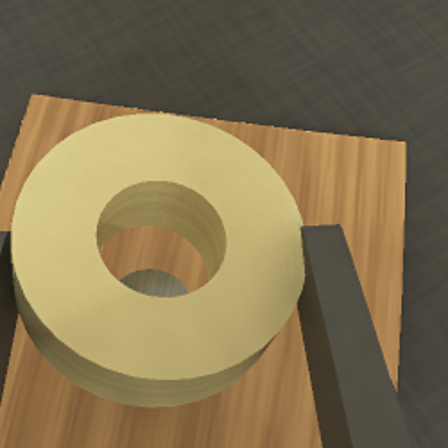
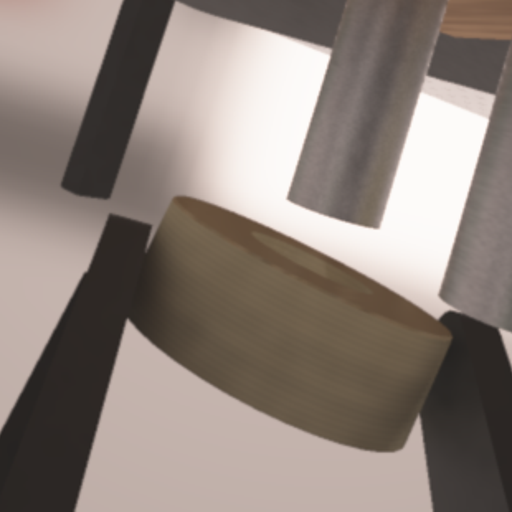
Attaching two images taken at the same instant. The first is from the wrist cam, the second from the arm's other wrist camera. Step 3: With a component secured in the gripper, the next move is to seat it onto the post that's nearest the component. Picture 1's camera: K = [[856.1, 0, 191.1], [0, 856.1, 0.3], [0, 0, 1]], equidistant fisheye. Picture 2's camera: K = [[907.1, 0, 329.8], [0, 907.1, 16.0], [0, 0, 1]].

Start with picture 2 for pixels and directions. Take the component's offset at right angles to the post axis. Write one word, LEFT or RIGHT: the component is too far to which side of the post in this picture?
LEFT
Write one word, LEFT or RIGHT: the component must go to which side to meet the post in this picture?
RIGHT
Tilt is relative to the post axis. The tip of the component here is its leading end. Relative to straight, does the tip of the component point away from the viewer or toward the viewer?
away
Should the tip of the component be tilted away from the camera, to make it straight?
No
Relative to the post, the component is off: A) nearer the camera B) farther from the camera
B
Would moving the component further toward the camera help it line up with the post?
Yes
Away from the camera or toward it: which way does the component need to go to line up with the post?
toward
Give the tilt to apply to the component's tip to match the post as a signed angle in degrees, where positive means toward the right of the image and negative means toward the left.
-9°
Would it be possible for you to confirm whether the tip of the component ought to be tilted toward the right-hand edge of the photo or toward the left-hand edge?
It ought to be tilted toward the left-hand edge.
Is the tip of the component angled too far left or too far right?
Too far right
